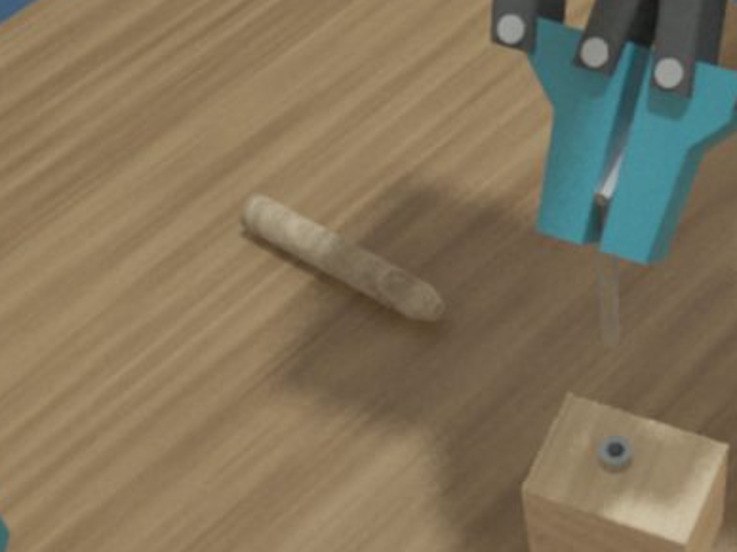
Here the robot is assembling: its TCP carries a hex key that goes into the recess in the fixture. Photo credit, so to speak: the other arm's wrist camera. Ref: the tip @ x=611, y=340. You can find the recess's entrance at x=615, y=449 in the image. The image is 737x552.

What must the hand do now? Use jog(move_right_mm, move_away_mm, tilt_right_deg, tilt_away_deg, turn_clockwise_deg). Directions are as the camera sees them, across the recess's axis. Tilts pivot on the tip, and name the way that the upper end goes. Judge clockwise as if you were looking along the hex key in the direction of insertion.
jog(0.0, -0.2, 0, 0, 0)
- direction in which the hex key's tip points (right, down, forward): [0.00, 0.51, 0.86]
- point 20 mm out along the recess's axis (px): x=613, y=398
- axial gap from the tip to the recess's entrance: 39.7 mm
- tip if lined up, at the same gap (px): x=610, y=341
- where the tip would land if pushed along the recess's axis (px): x=615, y=448
